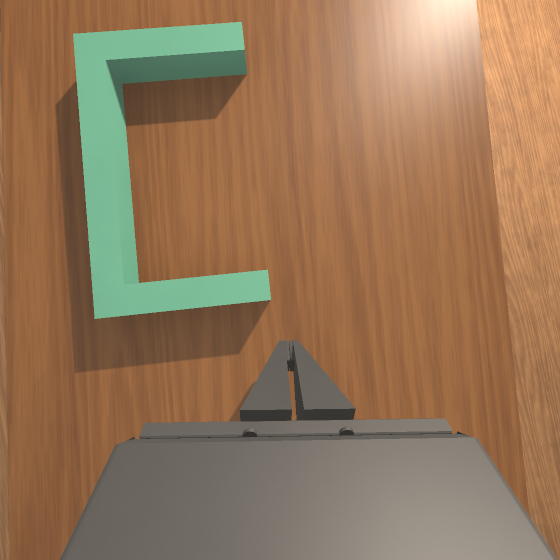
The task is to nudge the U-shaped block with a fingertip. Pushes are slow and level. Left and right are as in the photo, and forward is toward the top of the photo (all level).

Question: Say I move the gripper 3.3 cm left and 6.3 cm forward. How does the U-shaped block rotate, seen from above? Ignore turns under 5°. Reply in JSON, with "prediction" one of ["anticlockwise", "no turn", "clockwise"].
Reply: {"prediction": "anticlockwise"}

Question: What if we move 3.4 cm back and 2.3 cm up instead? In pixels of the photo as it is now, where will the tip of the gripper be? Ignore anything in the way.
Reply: [291, 429]

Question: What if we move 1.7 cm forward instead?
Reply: [288, 314]

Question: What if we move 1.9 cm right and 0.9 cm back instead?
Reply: [322, 362]

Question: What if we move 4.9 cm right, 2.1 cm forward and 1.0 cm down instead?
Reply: [368, 305]
